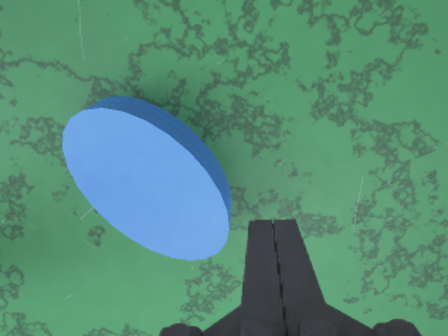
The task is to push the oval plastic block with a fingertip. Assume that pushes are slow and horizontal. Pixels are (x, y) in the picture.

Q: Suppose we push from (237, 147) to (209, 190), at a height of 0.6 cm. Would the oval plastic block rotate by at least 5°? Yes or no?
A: Yes
